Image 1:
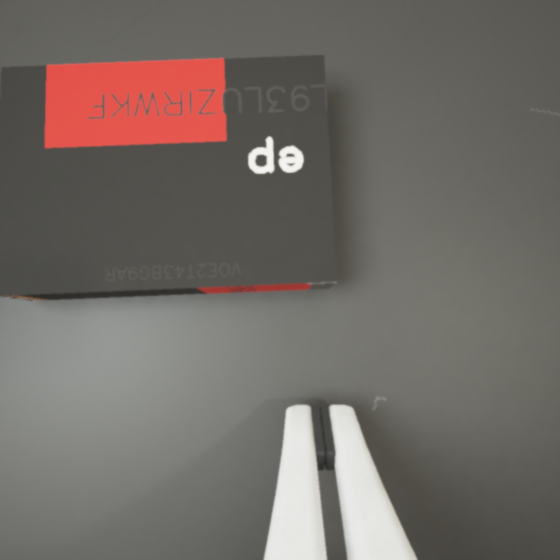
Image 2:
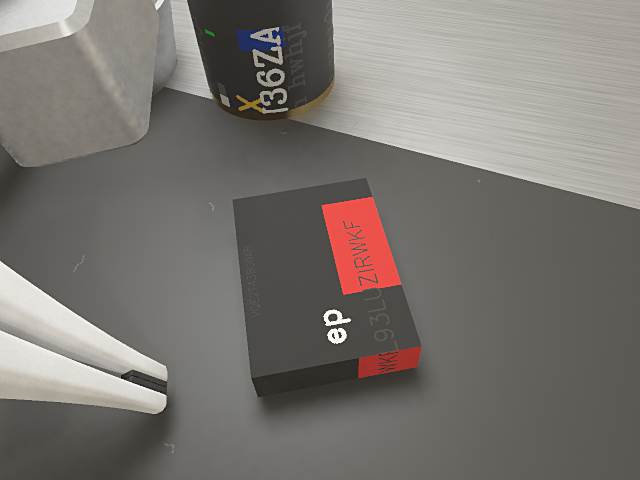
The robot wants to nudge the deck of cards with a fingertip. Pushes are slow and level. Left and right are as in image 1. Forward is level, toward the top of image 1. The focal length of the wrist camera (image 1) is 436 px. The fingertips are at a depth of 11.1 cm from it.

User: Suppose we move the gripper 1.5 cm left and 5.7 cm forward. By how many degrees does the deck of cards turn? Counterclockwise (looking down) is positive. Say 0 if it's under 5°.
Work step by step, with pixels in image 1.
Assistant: The push goes from (319, 412) to (261, 195).
In image 1, it goes mostly up.
The center of mass is at (172, 182).
The push's line passes right of the center of mass.
Pushing up, right of the center of mass, turns it counterclockwise.
Answer: 19

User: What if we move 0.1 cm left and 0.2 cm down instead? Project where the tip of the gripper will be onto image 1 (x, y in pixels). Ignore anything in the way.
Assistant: (316, 410)
